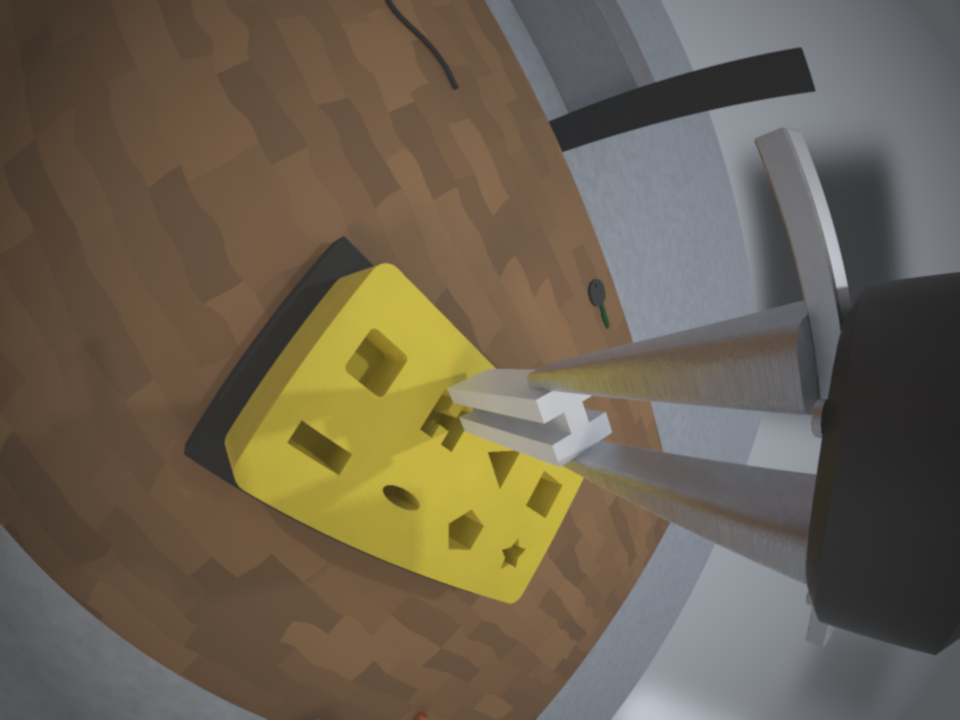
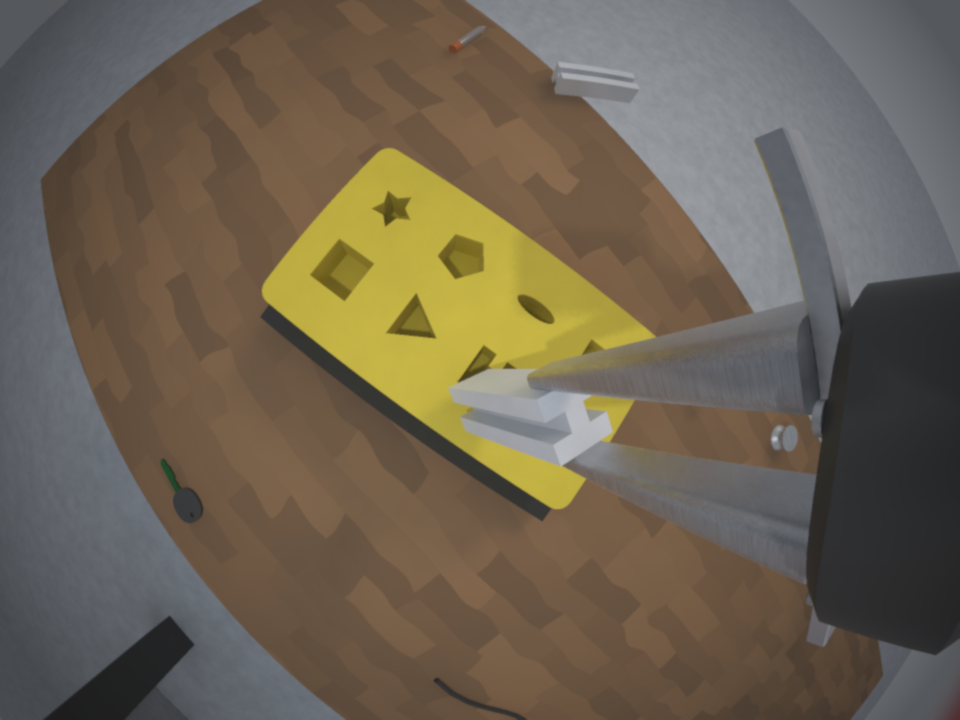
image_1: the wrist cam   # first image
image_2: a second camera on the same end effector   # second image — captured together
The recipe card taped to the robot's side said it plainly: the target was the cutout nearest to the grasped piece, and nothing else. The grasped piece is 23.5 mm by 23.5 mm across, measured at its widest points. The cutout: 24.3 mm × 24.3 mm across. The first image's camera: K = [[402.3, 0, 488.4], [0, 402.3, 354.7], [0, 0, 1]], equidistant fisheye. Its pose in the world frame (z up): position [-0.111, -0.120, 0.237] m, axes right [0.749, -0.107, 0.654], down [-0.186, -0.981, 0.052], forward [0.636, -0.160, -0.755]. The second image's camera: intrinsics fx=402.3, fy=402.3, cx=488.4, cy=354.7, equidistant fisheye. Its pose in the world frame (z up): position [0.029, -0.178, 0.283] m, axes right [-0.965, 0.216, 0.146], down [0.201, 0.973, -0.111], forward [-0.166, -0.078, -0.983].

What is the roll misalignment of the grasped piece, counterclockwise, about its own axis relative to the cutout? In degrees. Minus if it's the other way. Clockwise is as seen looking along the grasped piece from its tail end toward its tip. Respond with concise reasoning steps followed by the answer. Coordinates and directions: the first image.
Across its tip, its midline runs from (468, 378) to (485, 421)
Matched to the cutout, that would run from (458, 386) to (493, 413)
So it's rolled about 31° clockwise
Answer: -31

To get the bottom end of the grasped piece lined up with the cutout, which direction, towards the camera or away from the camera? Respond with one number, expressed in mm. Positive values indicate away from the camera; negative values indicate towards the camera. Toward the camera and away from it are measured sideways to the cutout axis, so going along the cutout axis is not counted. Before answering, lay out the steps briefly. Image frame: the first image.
Tip at (476, 400), cutout at (448, 421)
Gap along the axis ≈ 12.4 mm
Pushed straight in, it lands at (461, 396)
Its miss has a component of 6.7 px away from the camera
Scale that way ≈ 1.54 px/mm
Offset = 6.7 / 1.54 = 4.4 mm
Answer: -4.4

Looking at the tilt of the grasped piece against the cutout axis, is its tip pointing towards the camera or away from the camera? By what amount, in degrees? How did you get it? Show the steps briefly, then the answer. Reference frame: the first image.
If it were straight, the grasped piece would be seen about 40° from end-on
It's seen about 23° from end-on
Its tail end leans 40 - 23 = 17° towards the camera, so its tip points away from the camera
Answer: 17° away
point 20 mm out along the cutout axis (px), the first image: (472, 428)
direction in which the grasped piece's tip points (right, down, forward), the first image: [-0.42, 0.03, 0.91]
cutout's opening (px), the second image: (489, 376)
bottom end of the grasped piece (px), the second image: (477, 399)
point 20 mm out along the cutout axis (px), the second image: (495, 374)
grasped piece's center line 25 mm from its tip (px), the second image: (499, 403)
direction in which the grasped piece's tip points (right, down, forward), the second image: [-0.42, 0.03, 0.91]
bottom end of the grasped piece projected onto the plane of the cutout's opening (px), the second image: (474, 399)

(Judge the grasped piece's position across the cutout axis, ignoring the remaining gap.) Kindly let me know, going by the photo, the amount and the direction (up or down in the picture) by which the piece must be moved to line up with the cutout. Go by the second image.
Up, 12.4 mm

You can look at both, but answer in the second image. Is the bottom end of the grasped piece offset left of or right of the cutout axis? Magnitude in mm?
7.8 mm left

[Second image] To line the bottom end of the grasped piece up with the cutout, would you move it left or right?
right
